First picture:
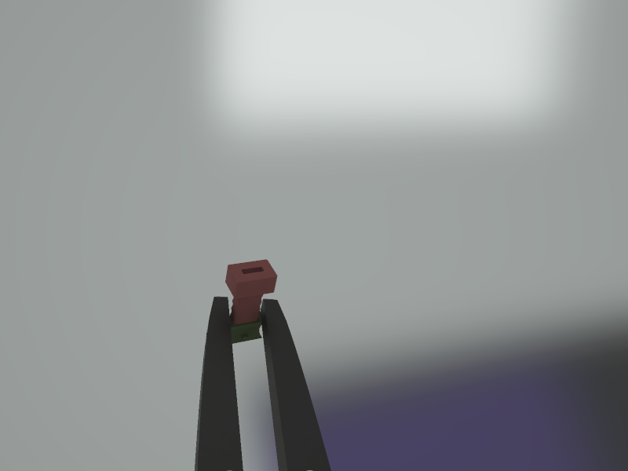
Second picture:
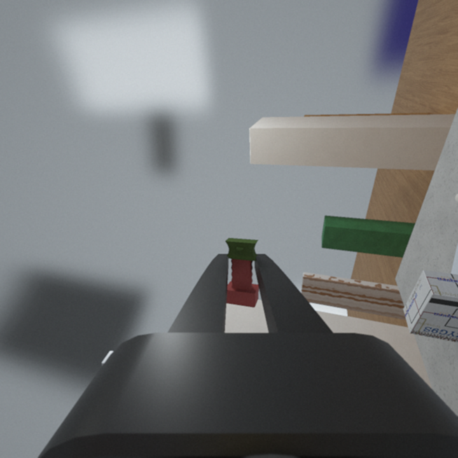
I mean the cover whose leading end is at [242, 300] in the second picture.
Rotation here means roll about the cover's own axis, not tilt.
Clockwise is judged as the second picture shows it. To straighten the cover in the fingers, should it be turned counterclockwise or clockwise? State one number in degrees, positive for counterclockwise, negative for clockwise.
17
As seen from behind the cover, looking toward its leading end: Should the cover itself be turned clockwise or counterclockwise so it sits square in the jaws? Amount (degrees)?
17° counterclockwise
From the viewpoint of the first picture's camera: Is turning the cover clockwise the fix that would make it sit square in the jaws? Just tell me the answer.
yes
